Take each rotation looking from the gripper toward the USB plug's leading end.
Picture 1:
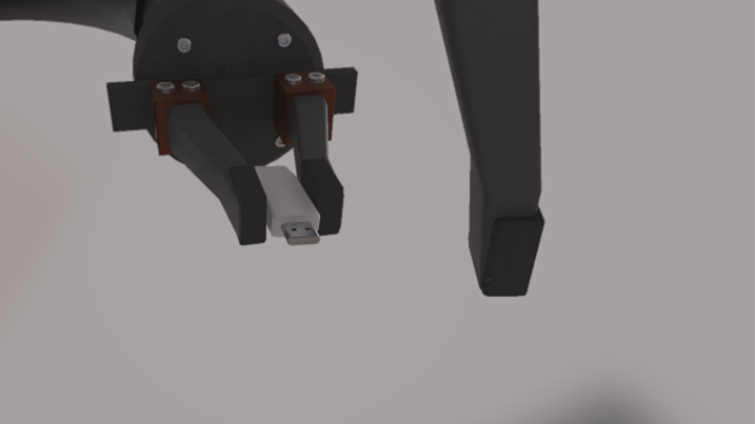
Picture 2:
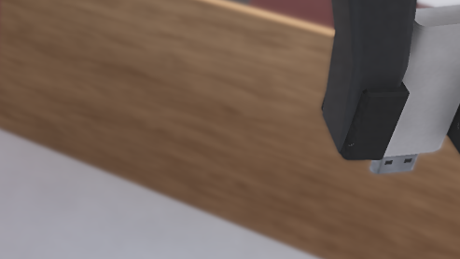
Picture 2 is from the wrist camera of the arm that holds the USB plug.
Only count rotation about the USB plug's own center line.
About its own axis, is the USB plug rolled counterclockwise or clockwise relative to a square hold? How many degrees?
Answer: counterclockwise, 5.1 degrees
